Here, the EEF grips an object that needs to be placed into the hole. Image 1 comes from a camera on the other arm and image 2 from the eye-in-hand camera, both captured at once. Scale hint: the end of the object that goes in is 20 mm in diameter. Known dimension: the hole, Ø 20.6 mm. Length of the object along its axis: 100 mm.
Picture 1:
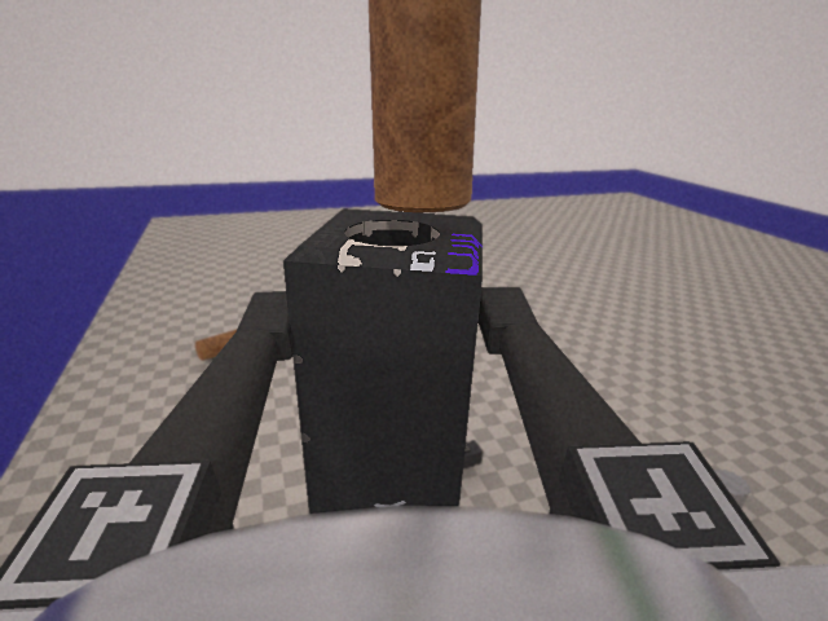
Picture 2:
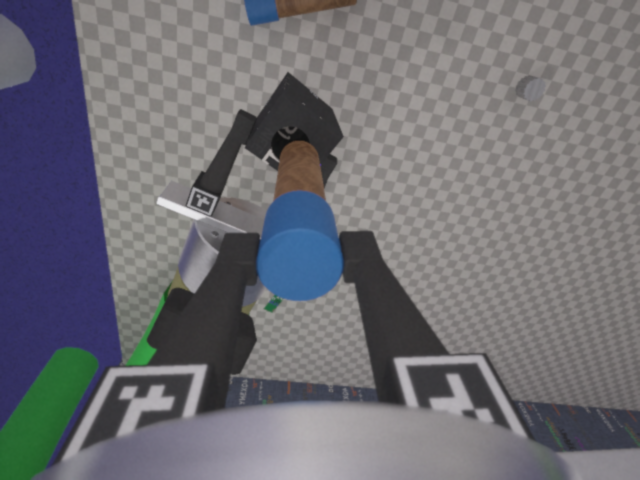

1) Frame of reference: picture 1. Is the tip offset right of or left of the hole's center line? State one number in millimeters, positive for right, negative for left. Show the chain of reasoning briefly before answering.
Tip at (422, 204), hole at (392, 231)
Gap along the axis ≈ 6.7 mm
Pushed straight in, it lands at (421, 235)
Its miss has a component of 29.5 px right
Scale that way ≈ 4.63 px/mm
Offset = 29.5 / 4.63 = 6.4 mm
Final answer: 6.4

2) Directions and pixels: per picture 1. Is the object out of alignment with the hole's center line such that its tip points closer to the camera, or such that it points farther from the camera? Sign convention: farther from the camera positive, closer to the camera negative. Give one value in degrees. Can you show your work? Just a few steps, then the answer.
If it were straight, the object would be seen about 77° from end-on
It's seen about 80° from end-on
Its back end leans 80 - 77 = 3° farther from the camera, so its tip points closer to the camera
Final answer: -3

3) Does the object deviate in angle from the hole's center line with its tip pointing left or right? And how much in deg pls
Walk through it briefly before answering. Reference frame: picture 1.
Tip at (422, 204)
30 mm back along its center line: (424, 37)
If it were straight, that would be at (429, 36)
The difference has a component of 4.5 px left
At about 5.55 px/mm, that's 4.5 / 5.55 = 0.8 mm
Its back end leans asin(0.8 / 30) = 2° that way, so its tip points right
Final answer: 2° right

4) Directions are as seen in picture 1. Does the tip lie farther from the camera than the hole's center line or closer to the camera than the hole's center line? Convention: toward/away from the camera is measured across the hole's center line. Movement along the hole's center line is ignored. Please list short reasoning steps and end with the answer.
Picture 1: tip at (422, 204), hole at (392, 231)
Picture 2: tip at (299, 159), hole at (290, 146)
Let g be the gap along the axis, d the offset away from picture 1's camera, and s the offset to the right in picture 1
s ≈ 6.4 mm
In picture 1 it looks 5.8 mm out along the axis: 0.96 g + 0.28 d - 0.01 s = 5.8
In picture 2 it looks 6.4 mm out along the axis: 0.3 g - 0.86 d + 0.41 s = 6.4
Solving: g = 6.7 mm, d = -2.1 mm
Final answer: closer
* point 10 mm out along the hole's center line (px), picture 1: (392, 185)
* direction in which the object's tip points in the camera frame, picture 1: [0.00, 0.92, 0.40]
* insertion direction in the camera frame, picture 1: [-0.03, 0.90, 0.44]
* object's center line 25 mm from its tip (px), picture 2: (299, 175)
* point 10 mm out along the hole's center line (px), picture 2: (290, 152)
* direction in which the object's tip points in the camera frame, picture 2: [-0.05, -0.49, 0.87]
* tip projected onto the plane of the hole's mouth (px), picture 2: (299, 155)
